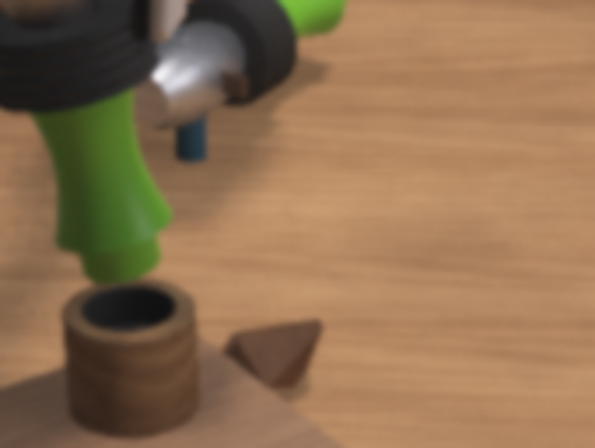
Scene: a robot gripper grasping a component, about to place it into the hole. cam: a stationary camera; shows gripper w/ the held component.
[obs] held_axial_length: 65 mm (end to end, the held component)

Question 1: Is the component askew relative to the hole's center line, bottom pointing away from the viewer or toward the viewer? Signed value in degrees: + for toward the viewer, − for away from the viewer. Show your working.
If it were straight, the component would be seen about 62° from end-on
It's seen about 67° from end-on
Its back end leans 67 - 62 = 5° away from the viewer, so its bottom points toward the viewer
Answer: 5

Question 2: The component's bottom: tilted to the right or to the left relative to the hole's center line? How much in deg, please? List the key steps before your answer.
Bottom at (123, 266)
30 mm back along its center line: (74, 75)
If it were straight, that would be at (111, 76)
The difference has a component of 36.6 px to the left
At about 7.18 px/mm, that's 36.6 / 7.18 = 5.1 mm
Its back end leans asin(5.1 / 30) = 10° that way, so its bottom points to the right
Answer: 10° right

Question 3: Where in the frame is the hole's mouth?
(128, 308)

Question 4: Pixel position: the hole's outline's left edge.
(82, 311)

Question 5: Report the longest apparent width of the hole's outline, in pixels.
92

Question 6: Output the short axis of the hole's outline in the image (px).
44

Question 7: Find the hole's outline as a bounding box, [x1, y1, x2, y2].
[82, 286, 174, 331]

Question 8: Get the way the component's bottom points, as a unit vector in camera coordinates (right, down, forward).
[0.22, 0.91, 0.36]

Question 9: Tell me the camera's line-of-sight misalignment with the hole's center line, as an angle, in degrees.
61

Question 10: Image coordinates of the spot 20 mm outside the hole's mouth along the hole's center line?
(121, 184)

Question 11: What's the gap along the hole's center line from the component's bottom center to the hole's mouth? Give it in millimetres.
6.7 mm

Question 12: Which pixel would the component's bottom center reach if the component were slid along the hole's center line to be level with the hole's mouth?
(125, 307)
